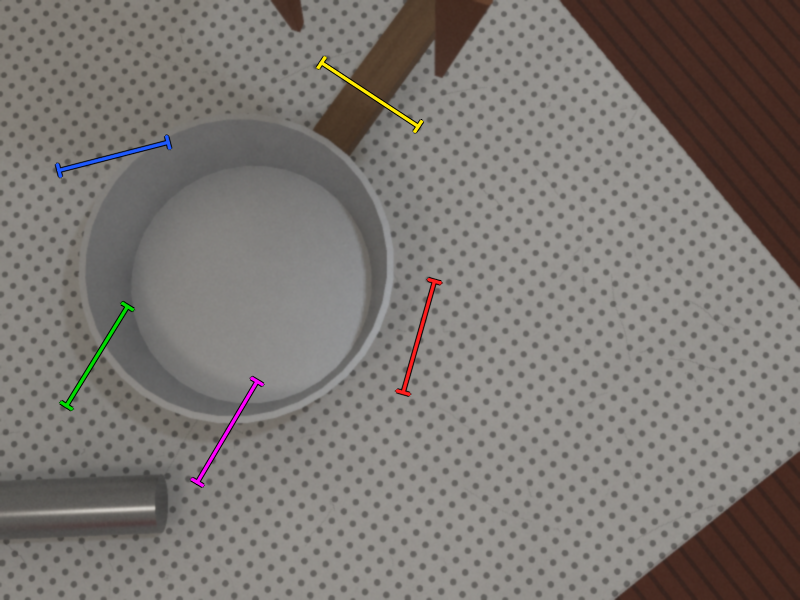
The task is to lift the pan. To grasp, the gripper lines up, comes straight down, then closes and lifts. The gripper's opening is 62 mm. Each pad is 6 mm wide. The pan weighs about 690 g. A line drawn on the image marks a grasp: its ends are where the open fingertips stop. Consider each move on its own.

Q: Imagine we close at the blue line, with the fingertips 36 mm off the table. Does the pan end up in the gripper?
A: No

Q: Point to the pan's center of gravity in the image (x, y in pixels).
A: (253, 268)

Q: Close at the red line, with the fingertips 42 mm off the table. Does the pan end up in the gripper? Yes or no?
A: No
